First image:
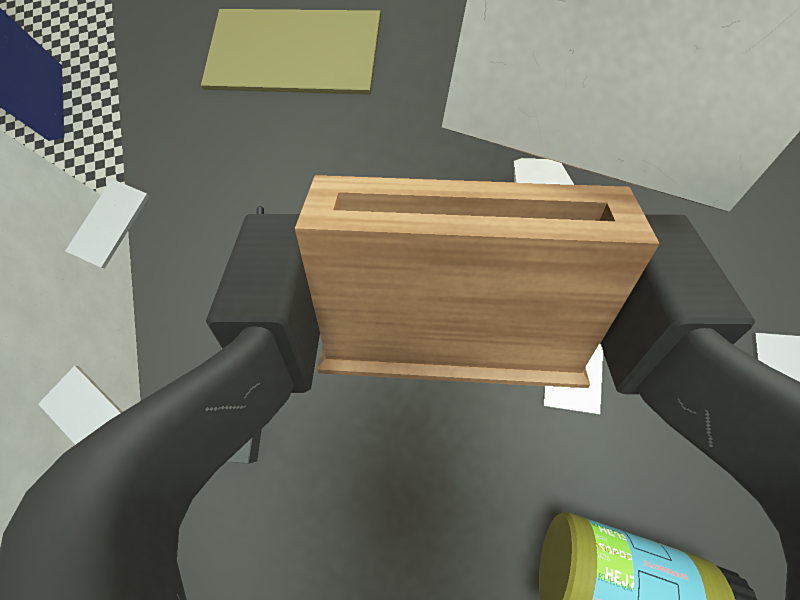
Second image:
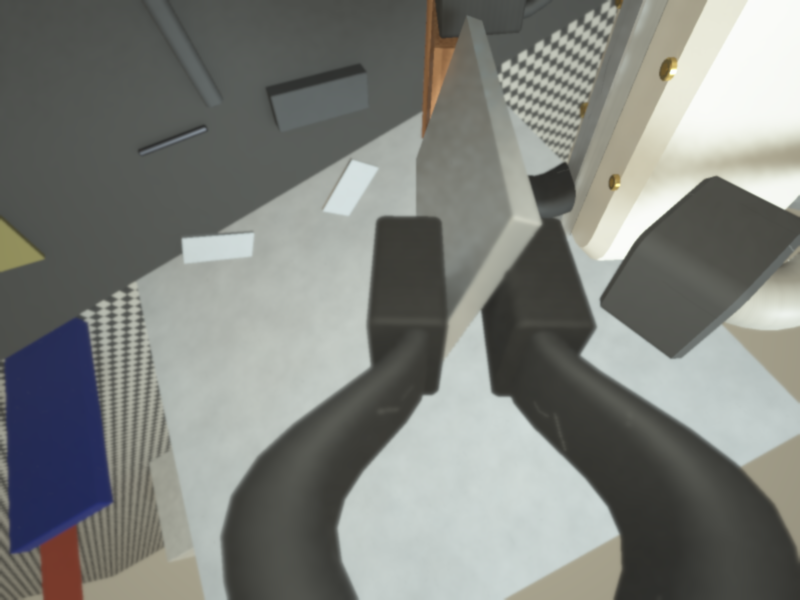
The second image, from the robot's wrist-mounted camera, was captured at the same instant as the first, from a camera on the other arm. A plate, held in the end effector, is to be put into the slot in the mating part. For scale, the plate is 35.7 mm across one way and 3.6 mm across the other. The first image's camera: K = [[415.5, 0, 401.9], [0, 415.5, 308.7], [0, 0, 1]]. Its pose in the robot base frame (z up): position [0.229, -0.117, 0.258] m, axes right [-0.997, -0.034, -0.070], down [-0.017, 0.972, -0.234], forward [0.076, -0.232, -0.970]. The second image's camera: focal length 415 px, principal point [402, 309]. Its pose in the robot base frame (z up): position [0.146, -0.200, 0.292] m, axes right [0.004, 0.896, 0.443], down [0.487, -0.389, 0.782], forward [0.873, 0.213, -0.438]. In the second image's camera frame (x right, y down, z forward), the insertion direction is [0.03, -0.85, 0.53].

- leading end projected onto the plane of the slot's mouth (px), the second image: [444, 86]
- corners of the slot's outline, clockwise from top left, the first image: [338, 192], [607, 202], [615, 221], [333, 210]
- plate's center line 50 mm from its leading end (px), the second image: [457, 229]
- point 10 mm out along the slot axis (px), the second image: [452, 154]
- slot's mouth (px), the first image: [471, 206]

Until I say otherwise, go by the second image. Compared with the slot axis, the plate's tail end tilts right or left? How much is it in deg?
right, 1°

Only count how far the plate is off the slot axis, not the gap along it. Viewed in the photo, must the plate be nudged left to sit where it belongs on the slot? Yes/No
No
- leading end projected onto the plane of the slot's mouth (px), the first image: [566, 197]
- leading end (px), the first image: [579, 162]
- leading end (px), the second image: [444, 98]

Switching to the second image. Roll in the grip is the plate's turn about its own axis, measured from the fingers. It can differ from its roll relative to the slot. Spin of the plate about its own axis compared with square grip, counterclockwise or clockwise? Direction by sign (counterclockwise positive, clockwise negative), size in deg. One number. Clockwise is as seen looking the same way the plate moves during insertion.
-16

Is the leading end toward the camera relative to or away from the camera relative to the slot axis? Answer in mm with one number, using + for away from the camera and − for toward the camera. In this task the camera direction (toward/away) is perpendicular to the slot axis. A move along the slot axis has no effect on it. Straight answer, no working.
-13.3

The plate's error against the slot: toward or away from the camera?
Toward

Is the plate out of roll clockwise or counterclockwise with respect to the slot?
clockwise

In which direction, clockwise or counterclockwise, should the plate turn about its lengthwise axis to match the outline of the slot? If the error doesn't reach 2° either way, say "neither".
counterclockwise
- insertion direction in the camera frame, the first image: [0.00, 0.66, 0.75]

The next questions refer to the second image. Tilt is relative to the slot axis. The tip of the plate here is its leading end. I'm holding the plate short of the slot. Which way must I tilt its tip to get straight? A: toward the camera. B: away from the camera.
A

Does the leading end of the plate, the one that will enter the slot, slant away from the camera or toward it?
away
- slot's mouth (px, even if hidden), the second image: [451, 131]
